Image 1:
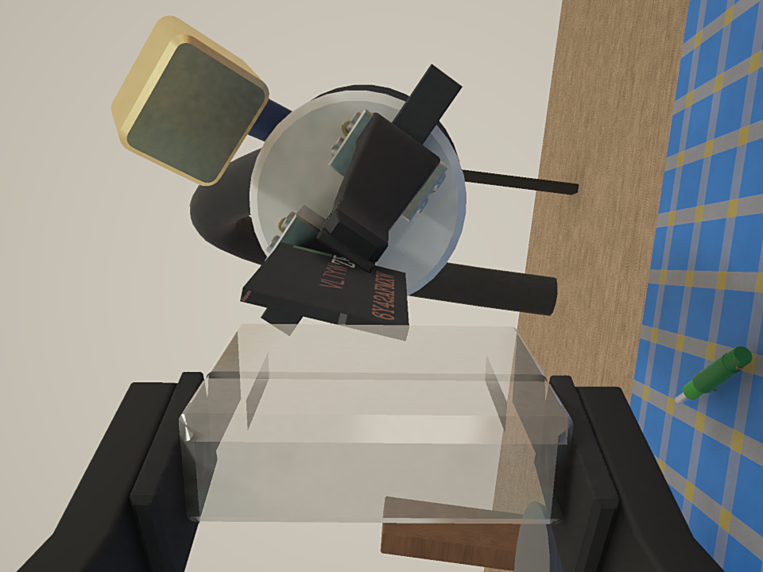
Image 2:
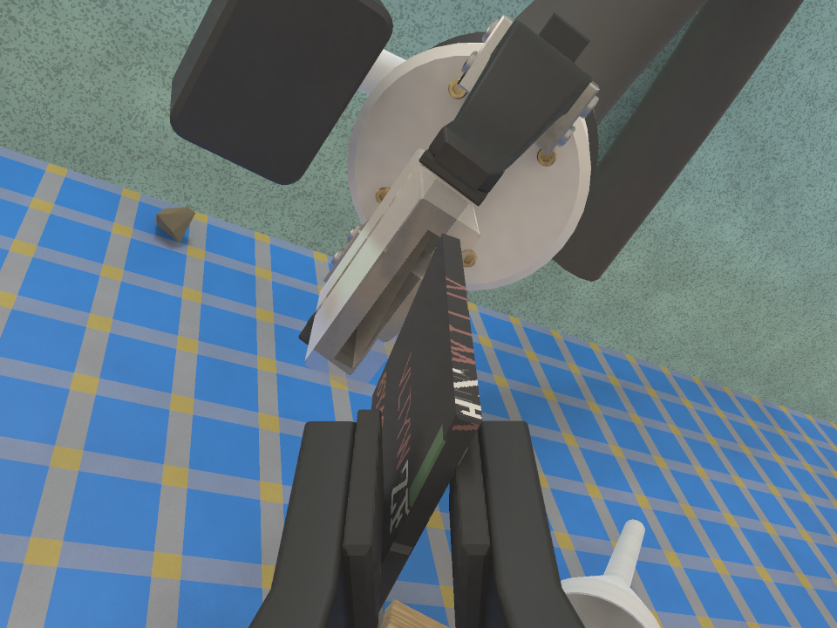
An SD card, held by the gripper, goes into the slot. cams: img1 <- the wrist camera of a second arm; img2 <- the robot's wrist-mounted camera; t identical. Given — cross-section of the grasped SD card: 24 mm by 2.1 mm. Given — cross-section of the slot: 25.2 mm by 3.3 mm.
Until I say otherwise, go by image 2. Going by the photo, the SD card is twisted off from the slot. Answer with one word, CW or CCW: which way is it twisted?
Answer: CCW
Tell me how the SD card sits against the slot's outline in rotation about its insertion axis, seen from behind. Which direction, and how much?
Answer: Counterclockwise, 13 degrees
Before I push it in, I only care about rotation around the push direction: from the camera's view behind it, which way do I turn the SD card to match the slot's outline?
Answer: Clockwise
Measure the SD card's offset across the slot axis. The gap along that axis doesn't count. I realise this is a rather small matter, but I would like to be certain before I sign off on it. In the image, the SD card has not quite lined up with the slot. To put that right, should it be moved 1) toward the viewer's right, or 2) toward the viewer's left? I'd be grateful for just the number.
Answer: 2
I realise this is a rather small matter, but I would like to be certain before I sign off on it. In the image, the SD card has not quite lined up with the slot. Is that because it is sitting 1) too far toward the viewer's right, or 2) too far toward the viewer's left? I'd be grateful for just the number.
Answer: 1
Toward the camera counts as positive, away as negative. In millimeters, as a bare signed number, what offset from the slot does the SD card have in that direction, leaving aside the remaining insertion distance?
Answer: 6.7
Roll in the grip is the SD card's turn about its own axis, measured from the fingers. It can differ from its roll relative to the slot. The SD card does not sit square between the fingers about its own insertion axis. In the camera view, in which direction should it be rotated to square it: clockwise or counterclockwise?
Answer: Counterclockwise
